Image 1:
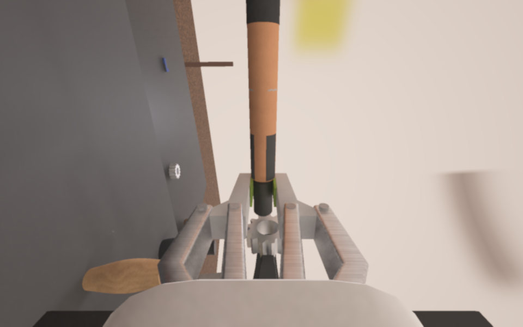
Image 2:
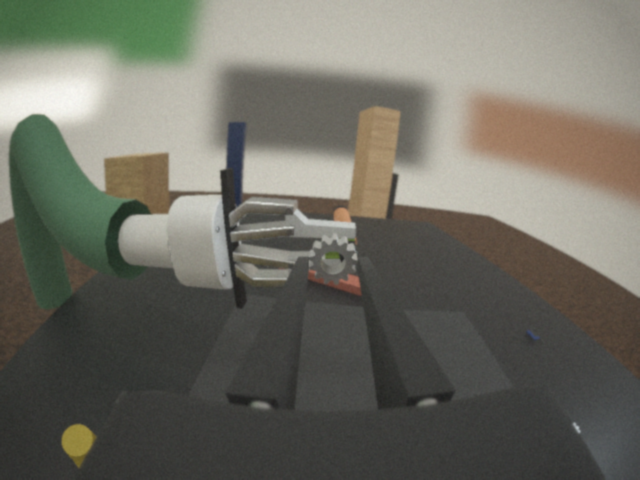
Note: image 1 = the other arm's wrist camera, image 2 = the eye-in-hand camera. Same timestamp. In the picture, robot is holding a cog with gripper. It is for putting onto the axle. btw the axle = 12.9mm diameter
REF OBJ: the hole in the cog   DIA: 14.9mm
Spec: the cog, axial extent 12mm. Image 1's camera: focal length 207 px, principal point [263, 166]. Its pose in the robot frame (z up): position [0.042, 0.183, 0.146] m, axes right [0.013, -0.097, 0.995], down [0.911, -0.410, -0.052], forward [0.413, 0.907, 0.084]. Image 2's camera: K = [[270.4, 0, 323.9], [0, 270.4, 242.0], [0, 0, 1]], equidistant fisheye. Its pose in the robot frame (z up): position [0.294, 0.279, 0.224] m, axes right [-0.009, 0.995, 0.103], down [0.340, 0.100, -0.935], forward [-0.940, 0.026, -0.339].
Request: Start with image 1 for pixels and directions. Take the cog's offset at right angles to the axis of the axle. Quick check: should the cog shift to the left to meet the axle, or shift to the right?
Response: It should shift to the left.

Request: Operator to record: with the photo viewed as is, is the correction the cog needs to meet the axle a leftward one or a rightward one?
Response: Leftward

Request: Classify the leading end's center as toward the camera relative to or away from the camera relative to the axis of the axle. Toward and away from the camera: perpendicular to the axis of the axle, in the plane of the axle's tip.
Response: toward

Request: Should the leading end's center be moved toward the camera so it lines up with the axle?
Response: no
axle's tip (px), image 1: [263, 212]
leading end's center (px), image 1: [268, 227]
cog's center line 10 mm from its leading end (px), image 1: [268, 239]
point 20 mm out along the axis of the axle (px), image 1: [263, 234]
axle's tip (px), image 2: [349, 258]
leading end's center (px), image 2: [333, 255]
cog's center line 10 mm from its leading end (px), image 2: [333, 261]
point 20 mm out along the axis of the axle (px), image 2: [351, 271]
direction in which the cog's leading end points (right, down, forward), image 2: [0.04, -0.32, 0.95]
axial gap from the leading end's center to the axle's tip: 3.6 mm
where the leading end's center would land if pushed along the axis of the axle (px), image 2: [333, 253]
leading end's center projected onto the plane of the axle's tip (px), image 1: [268, 222]

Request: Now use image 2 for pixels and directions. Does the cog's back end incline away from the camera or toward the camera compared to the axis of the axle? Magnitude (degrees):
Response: 2° toward
